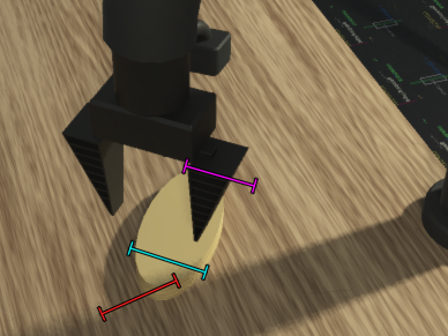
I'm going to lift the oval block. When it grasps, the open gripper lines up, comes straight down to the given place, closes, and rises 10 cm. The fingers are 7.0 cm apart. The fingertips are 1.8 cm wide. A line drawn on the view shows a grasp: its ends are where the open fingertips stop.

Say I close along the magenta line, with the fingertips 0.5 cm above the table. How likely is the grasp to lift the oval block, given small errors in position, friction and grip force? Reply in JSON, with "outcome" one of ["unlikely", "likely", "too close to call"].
{"outcome": "unlikely"}
